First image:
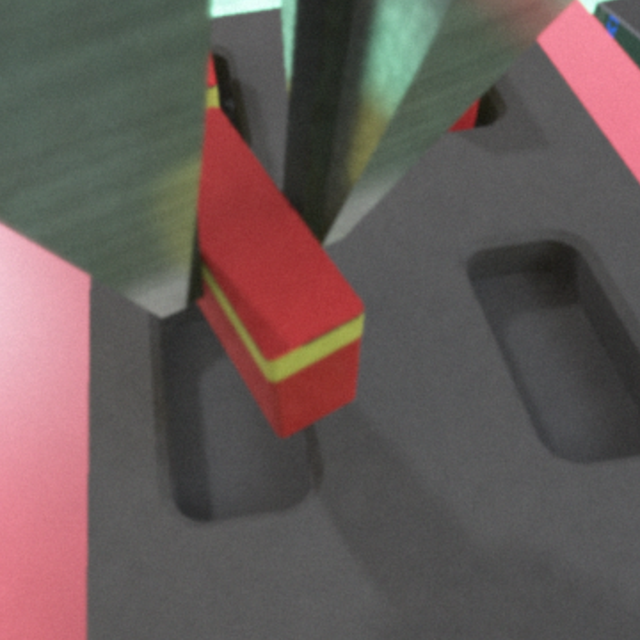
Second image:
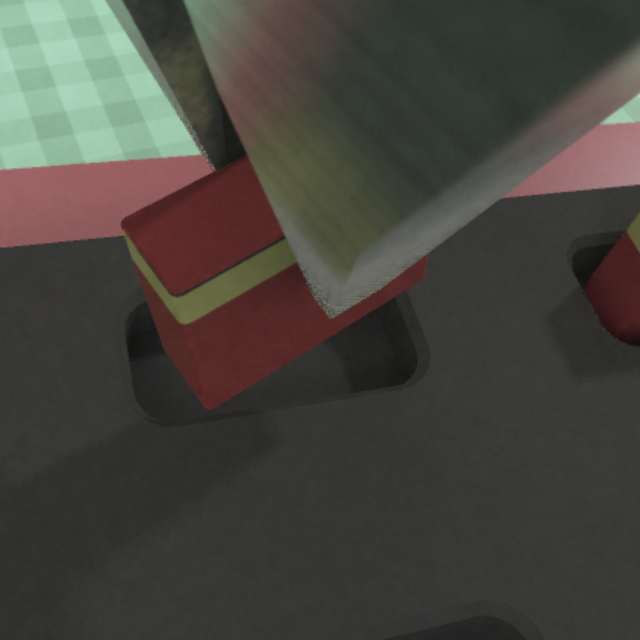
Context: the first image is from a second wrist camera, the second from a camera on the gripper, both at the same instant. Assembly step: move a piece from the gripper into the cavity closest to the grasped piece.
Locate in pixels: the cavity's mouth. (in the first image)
x=228, y=383
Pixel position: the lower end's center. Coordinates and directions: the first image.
x=256, y=320
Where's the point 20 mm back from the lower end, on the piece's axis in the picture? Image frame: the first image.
x=239, y=219
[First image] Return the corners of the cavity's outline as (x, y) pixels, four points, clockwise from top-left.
x=155, y=291, x=272, y=274, x=319, y=500, x=171, y=523
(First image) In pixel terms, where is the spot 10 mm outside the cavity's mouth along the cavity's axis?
x=220, y=337
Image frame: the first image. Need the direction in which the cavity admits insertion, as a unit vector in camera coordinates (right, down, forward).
[0.08, 0.62, 0.78]
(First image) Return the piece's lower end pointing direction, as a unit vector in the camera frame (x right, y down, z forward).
[0.10, 0.47, 0.88]
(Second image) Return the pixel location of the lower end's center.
x=296, y=310
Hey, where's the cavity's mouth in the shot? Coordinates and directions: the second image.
x=275, y=336
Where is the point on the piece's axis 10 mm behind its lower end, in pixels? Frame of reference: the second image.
x=292, y=252
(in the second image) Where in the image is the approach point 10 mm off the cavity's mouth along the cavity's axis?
x=286, y=289
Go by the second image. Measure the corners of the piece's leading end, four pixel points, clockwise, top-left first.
x=160, y=345, x=372, y=223, x=427, y=277, x=208, y=413
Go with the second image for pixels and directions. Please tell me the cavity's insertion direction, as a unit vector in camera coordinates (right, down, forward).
[-0.14, 0.58, 0.81]
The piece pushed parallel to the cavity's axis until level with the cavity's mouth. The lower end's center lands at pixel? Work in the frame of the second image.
x=281, y=368
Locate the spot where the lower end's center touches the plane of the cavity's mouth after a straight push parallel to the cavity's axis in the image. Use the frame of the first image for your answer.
x=262, y=380
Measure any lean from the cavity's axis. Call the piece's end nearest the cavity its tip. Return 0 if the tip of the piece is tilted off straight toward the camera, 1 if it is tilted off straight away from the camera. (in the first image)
1
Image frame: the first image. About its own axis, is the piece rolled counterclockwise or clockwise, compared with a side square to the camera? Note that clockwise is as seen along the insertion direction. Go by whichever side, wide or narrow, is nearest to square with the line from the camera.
Counterclockwise
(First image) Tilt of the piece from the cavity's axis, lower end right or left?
Right
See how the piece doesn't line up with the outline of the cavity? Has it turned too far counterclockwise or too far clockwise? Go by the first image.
counterclockwise
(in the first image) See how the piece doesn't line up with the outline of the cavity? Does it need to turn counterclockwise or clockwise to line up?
clockwise
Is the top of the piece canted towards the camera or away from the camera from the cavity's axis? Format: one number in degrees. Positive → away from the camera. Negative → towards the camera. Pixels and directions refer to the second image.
-2.4
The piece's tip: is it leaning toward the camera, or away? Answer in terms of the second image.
away
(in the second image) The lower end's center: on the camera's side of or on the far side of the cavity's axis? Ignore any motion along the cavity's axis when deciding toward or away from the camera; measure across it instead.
Camera's side
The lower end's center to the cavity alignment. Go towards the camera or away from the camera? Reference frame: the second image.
Away
